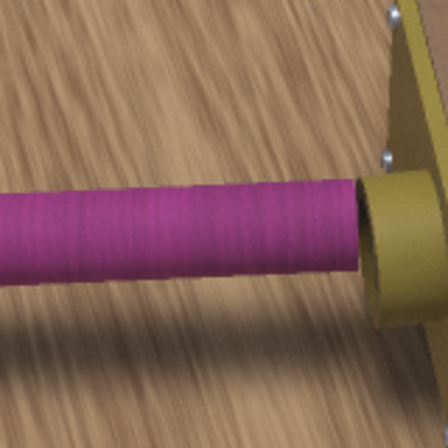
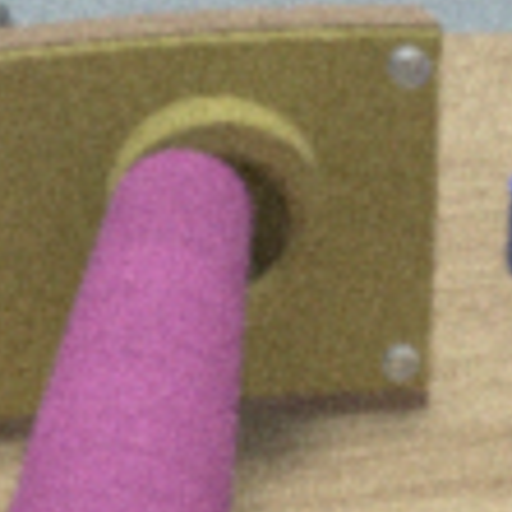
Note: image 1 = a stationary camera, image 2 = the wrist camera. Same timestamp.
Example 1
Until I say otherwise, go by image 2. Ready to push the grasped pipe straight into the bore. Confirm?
Not yet. Swing the grasped pipe's back end 6 degrees right, pivoting on its tip. Shift the grasped pipe 5.6 mm right and 3.7 mm away from the camera. Then guide it straight in.
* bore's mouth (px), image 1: [367, 252]
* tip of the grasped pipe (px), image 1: [355, 224]
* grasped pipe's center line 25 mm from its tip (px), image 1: [246, 229]
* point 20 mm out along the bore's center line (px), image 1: [280, 263]
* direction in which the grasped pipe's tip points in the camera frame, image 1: [1.00, -0.04, 0.00]
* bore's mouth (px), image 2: [220, 230]
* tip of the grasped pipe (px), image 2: [180, 217]
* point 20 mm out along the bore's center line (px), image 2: [229, 279]
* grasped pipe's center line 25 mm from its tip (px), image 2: [166, 283]
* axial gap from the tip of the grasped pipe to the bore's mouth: 1.8 mm
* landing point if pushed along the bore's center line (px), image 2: [180, 213]
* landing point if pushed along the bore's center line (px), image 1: [363, 223]
